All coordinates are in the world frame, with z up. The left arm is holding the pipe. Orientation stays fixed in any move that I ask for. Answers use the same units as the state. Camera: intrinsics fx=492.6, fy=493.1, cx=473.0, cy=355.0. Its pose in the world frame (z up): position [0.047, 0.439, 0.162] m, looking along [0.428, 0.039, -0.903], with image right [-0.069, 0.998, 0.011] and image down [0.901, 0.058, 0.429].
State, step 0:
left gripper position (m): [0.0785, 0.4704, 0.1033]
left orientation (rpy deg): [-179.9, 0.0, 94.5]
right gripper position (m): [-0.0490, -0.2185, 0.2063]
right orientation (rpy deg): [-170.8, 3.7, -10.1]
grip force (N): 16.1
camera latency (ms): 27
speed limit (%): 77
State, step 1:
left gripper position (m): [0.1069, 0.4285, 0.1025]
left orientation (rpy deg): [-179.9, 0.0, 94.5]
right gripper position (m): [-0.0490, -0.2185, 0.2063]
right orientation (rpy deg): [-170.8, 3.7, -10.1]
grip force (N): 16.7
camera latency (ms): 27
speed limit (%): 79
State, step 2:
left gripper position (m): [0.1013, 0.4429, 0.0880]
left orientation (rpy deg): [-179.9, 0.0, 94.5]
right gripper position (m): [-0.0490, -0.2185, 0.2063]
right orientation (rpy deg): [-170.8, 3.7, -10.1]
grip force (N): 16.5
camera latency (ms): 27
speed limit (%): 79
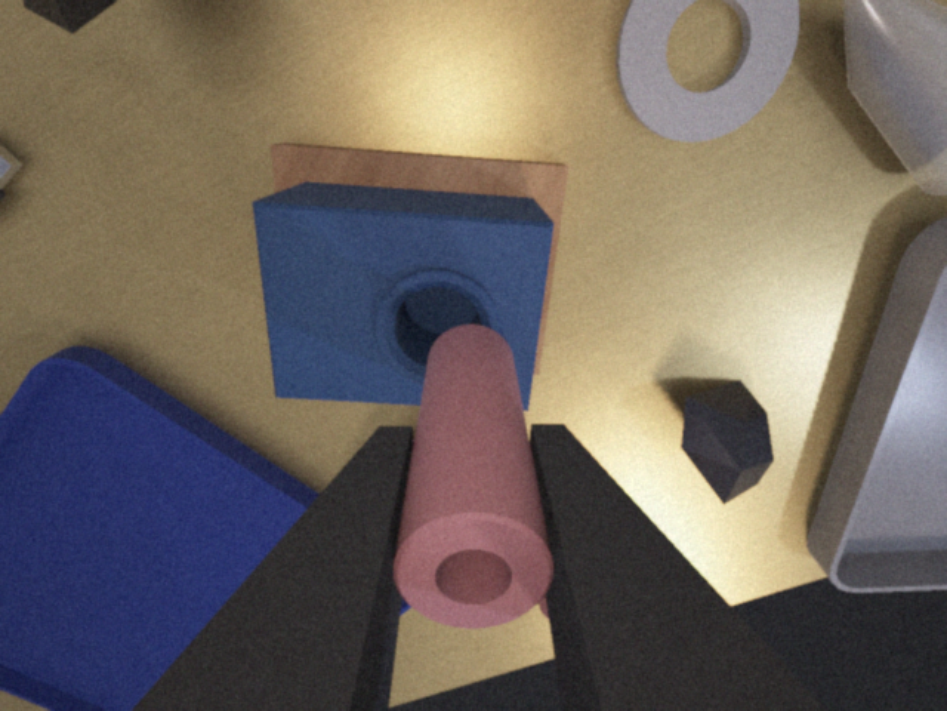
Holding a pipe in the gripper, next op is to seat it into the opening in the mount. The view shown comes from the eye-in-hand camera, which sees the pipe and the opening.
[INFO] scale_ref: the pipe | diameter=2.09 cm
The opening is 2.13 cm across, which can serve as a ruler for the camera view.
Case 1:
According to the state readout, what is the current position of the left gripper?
[0.1013, 0.4429, 0.0880]
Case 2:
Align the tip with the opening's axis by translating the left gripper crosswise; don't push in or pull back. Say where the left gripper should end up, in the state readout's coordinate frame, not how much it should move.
[0.0935, 0.4345, 0.0880]
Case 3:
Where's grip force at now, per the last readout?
16.5 N
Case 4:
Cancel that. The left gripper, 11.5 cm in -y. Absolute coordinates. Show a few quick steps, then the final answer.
Now at [0.1013, 0.4429, 0.0880]
Move by [0.0000, -0.1150, 0.0000]
x: 0.1013 + 0.0000 = 0.1013
y: 0.4429 - 0.1150 = 0.3279
z: 0.0880 + 0.0000 = 0.0880
Answer: [0.1013, 0.3279, 0.0880]
